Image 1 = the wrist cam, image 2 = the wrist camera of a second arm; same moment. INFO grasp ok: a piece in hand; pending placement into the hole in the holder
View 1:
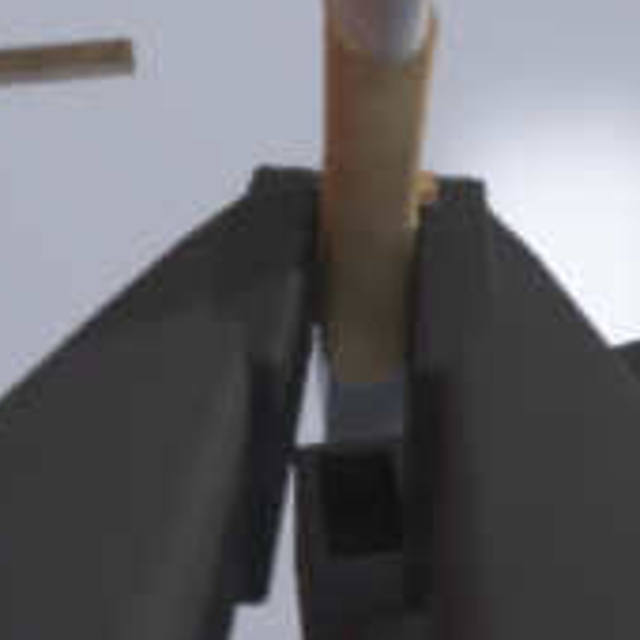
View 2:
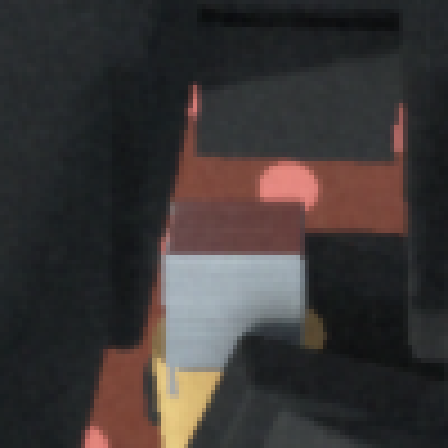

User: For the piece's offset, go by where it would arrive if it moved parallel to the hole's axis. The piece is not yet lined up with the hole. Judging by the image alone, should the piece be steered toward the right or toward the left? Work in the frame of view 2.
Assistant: Toward the right
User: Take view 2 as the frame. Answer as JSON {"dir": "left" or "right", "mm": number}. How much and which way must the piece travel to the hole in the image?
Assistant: {"dir": "right", "mm": 5}
